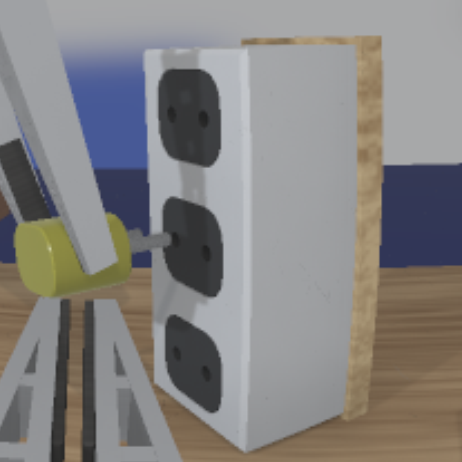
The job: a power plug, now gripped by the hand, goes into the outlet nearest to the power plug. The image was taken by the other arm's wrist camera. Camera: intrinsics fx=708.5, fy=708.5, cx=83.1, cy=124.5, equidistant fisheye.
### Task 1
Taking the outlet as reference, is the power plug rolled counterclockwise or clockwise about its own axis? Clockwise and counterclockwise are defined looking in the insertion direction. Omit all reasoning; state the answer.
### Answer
counterclockwise

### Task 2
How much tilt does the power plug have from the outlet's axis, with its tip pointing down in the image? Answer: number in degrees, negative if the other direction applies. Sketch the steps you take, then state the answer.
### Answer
Tip at [154, 236]
30 mm back along its center line: [69, 253]
If it were straight, that would be at [69, 251]
The difference has a component of 1.6 px down in the image
At about 3.23 px/mm, that's 1.6 / 3.23 = 0.5 mm
Its rear end leans asin(0.5 / 30) = 1° that way, so its tip points up in the image
=> -1
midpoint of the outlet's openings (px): [190, 246]
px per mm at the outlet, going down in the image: 3.1
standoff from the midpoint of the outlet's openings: 9.8 mm
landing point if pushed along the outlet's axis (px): [180, 231]
